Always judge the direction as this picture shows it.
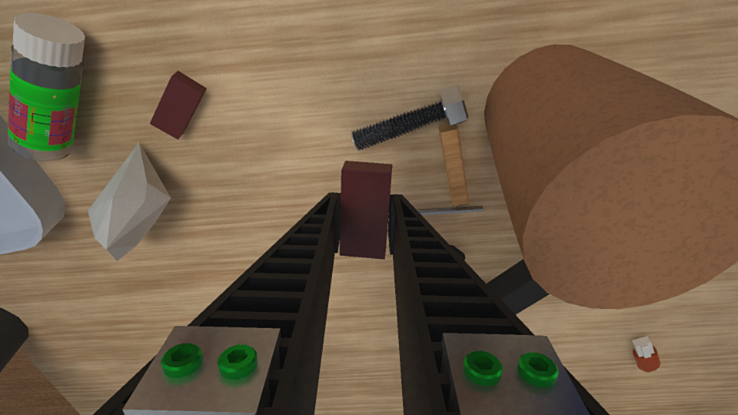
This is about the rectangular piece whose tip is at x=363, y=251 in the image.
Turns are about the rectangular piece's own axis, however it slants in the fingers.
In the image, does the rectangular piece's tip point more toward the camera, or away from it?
away
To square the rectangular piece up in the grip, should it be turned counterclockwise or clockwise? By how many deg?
counterclockwise, 4.6 deg
